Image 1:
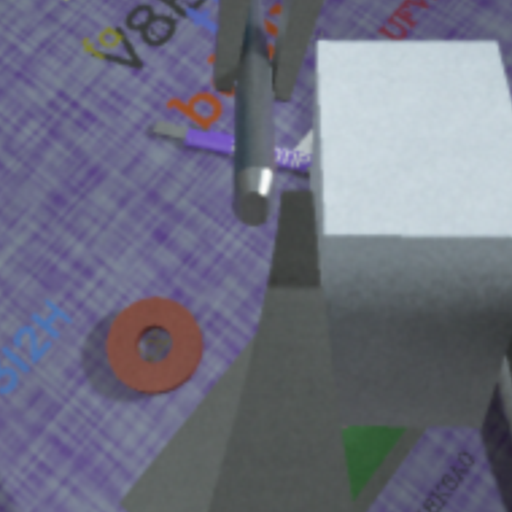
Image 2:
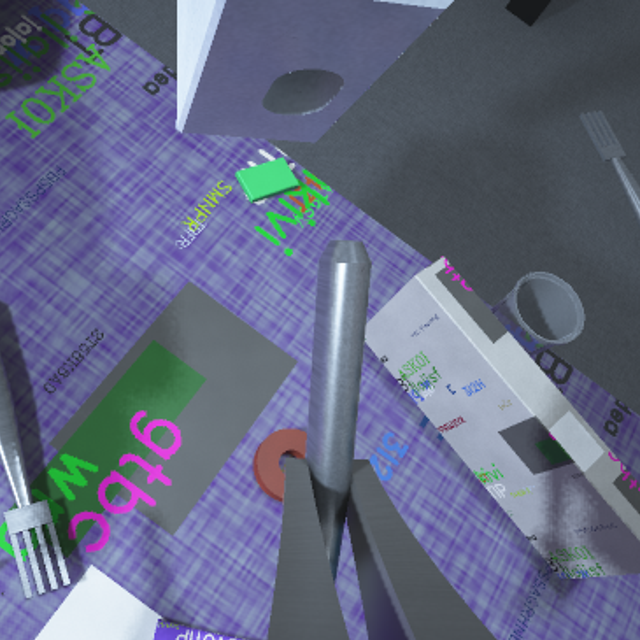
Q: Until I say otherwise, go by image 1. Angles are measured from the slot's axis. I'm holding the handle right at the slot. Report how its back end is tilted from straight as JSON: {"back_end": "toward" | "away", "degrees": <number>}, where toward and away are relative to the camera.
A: {"back_end": "away", "degrees": 12}
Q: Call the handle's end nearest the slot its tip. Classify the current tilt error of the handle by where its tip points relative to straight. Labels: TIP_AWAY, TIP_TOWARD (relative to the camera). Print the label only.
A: TIP_TOWARD
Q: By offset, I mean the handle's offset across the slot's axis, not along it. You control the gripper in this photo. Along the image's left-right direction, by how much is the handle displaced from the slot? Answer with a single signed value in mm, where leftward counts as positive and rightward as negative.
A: +21 mm
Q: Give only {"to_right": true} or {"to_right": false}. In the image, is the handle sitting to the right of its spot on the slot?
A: {"to_right": false}
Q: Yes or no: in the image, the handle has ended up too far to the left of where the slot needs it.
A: Yes
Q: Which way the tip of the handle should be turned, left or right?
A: It should be turned to the left.
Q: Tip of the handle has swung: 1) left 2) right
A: 2
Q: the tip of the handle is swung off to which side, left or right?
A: right
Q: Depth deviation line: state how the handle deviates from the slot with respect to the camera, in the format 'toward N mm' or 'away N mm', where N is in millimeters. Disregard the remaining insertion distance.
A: away 29 mm
